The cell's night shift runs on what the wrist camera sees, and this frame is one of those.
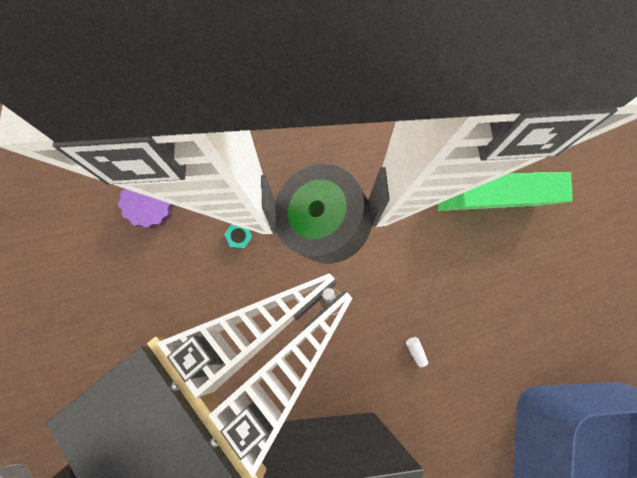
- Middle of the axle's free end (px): (327, 293)
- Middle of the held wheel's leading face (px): (330, 221)
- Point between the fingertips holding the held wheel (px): (323, 216)
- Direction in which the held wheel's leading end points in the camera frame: [0.34, 0.22, 0.91]
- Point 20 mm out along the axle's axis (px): (326, 289)
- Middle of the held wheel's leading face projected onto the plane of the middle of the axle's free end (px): (332, 240)
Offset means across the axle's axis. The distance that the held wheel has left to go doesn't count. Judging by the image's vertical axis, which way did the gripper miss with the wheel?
Up
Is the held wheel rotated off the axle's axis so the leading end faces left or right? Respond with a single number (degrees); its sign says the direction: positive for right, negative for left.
15.3
